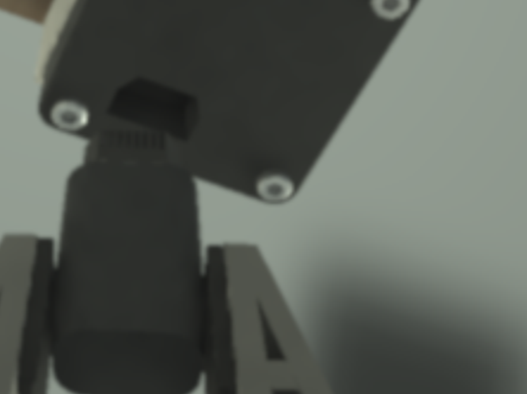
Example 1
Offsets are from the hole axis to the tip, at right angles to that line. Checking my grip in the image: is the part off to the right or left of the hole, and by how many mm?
Left, 4 mm
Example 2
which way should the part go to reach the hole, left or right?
right
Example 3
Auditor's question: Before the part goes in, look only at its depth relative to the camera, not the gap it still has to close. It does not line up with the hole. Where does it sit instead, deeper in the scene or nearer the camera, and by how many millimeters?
Nearer the camera, 4 mm
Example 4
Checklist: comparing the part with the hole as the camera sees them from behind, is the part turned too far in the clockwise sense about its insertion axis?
No
